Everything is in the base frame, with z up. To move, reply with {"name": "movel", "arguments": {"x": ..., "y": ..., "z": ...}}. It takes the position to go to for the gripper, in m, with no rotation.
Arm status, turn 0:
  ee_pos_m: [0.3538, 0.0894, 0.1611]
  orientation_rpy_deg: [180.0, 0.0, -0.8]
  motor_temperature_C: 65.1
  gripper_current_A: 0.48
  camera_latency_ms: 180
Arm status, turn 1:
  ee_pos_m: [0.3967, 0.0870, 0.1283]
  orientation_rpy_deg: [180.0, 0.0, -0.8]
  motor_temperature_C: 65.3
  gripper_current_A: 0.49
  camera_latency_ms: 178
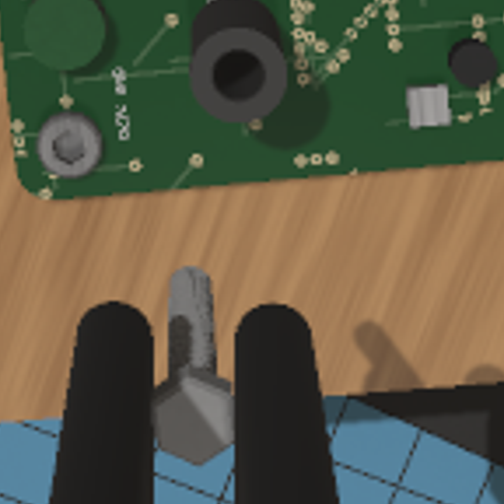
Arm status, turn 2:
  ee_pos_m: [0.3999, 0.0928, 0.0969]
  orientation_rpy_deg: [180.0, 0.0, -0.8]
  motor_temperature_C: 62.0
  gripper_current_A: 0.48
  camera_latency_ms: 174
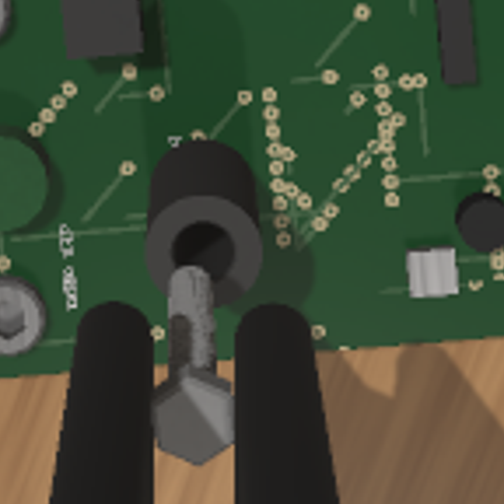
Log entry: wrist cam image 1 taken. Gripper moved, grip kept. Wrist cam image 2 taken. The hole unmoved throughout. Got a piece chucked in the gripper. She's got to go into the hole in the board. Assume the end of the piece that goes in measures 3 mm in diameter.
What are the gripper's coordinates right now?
[0.3999, 0.0928, 0.0969]

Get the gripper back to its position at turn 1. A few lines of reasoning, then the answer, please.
Now at [0.3999, 0.0928, 0.0969]
Move by [-0.0032, -0.0058, 0.0314]
x: 0.3999 - 0.0032 = 0.3967
y: 0.0928 - 0.0058 = 0.0870
z: 0.0969 + 0.0314 = 0.1283
Answer: {"name": "movel", "arguments": {"x": 0.3967, "y": 0.0870, "z": 0.1283}}

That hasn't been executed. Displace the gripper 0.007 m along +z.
{"name": "movel", "arguments": {"x": 0.3999, "y": 0.0928, "z": 0.1039}}
